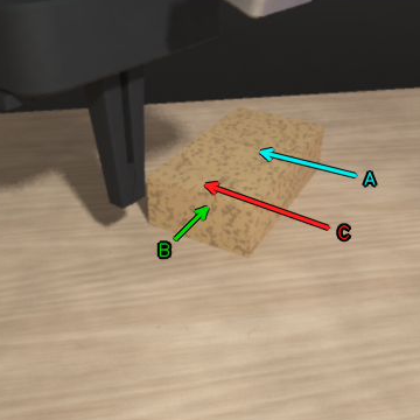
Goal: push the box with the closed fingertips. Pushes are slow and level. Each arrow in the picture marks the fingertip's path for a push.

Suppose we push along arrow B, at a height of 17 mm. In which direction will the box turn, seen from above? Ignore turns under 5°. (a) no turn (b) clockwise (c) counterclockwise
a
